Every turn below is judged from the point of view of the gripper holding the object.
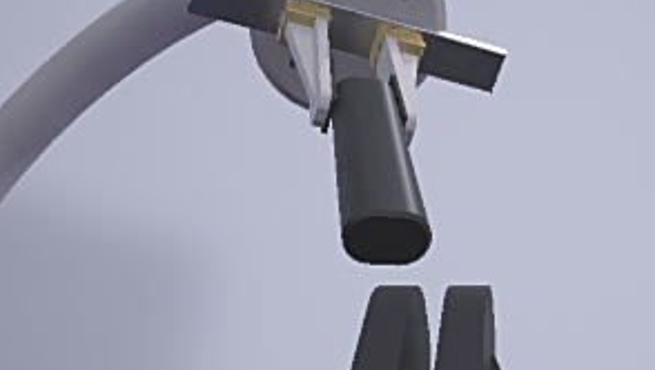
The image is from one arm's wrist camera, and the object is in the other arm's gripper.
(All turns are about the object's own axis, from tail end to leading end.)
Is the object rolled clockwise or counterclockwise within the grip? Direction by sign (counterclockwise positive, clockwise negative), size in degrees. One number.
-11
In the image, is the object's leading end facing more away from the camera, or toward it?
Toward
